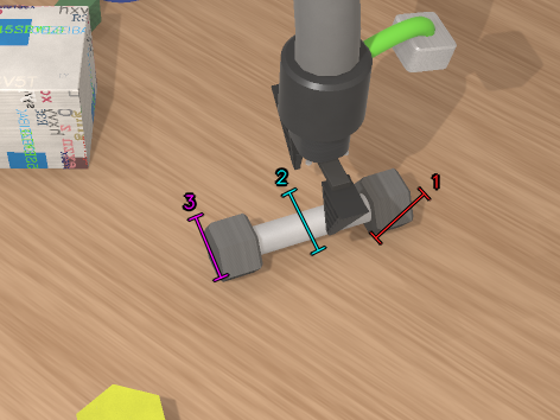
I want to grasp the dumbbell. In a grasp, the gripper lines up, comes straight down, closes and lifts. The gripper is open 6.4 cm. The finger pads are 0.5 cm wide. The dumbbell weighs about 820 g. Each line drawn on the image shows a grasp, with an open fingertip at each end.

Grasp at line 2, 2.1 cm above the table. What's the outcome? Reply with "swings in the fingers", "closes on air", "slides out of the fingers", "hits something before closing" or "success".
success
